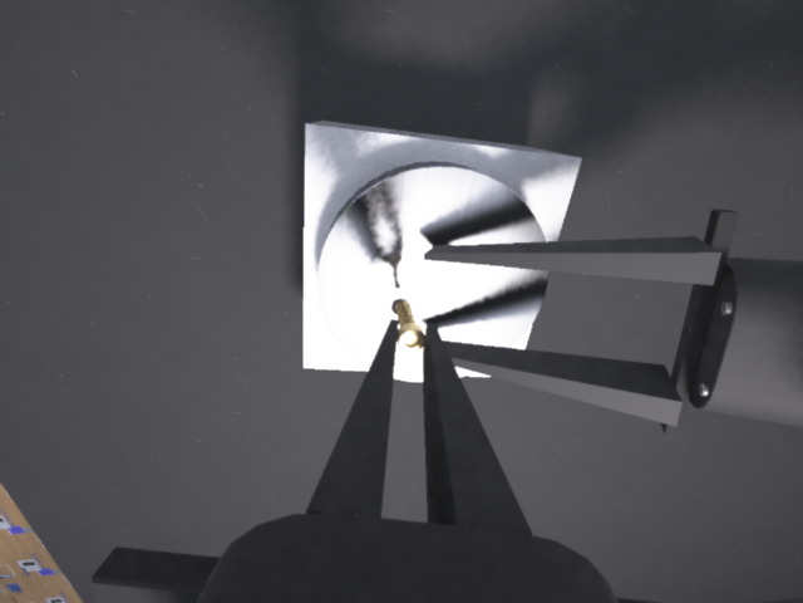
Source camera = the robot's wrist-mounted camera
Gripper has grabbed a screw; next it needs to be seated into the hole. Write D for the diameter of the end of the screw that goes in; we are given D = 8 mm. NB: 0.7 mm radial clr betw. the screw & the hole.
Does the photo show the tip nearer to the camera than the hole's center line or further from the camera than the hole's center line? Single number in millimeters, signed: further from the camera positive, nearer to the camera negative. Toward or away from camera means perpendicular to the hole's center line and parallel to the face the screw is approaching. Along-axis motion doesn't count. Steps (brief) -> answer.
Tip at (402, 306), hole at (400, 306)
Gap along the axis ≈ 12.3 mm
Pushed straight in, it lands at (401, 296)
Its miss has a component of 9.8 px nearer to the camera
Scale that way ≈ 1.61 px/mm
Offset = 9.8 / 1.61 = 6.1 mm
Answer: -6.1
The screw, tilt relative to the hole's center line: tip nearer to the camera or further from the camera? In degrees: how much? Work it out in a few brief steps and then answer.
Tip at (402, 306)
30 mm back along its center line: (410, 334)
If it were straight, that would be at (408, 336)
The difference has a component of 1.4 px nearer to the camera
At about 1.89 px/mm, that's 1.4 / 1.89 = 0.7 mm
Its tail end leans asin(0.7 / 30) = 1° that way, so its tip points further from the camera
Answer: 1 degree further
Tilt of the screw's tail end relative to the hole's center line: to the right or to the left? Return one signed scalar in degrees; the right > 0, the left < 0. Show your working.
Tip at (402, 306)
30 mm back along its center line: (410, 334)
If it were straight, that would be at (408, 336)
The difference has a component of 2.1 px to the right
At about 2.21 px/mm, that's 2.1 / 2.21 = 1.0 mm
Its tail end leans asin(1.0 / 30) = 2° that way, so its tip points to the left
Answer: 2
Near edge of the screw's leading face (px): (401, 300)
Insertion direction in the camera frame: [-0.08, -0.44, 0.90]
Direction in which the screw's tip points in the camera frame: [-0.11, -0.41, 0.91]
